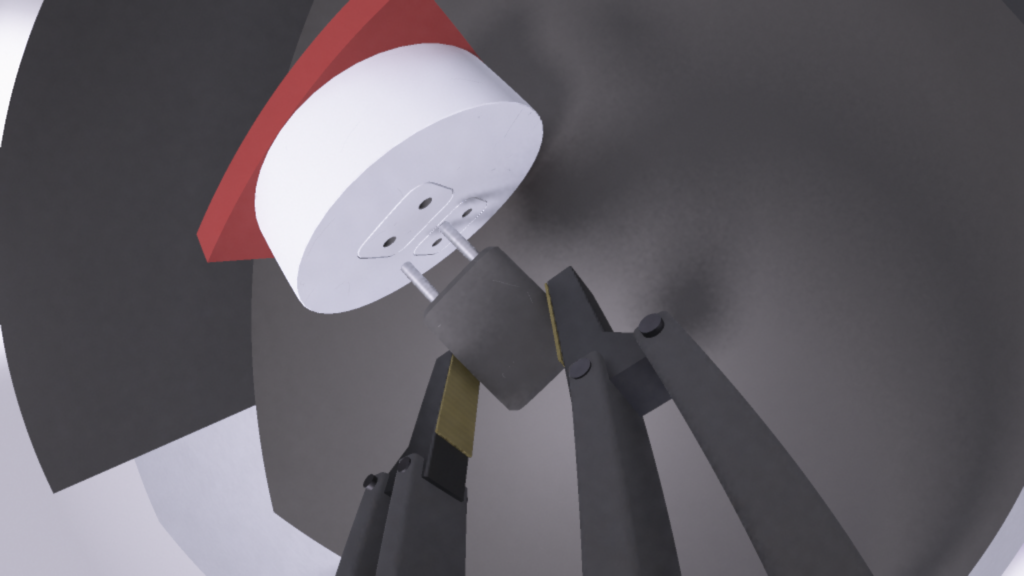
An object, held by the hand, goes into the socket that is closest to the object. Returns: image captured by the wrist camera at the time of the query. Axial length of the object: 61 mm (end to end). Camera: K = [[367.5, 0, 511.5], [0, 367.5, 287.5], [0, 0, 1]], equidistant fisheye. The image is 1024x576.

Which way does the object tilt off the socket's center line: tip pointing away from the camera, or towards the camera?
Away
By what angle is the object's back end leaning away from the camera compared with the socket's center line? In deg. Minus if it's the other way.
-2
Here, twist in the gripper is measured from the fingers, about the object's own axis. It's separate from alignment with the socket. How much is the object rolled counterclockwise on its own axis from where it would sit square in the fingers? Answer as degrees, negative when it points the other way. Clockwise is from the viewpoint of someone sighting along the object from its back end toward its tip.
-13
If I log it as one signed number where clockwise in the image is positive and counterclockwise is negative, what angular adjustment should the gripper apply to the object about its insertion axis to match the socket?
-13°
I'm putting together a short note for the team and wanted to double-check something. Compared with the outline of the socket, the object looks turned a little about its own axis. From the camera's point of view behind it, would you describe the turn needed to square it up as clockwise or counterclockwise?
Counterclockwise
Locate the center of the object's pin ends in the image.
[423, 245]
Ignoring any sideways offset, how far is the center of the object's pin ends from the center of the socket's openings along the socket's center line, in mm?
9.0 mm
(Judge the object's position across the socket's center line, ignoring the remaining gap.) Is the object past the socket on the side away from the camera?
Yes
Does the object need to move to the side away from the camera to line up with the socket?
No
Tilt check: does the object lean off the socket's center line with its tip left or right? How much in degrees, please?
5 deg left
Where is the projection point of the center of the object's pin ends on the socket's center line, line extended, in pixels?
[421, 242]
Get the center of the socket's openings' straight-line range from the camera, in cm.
12.7 cm
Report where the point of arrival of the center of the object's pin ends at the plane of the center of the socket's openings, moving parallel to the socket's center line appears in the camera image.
[408, 225]
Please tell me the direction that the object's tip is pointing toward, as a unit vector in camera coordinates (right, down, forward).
[-0.70, -0.70, 0.10]
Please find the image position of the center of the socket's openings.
[406, 223]
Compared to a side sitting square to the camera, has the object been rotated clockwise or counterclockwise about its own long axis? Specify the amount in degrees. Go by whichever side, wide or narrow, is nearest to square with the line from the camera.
7 deg counterclockwise
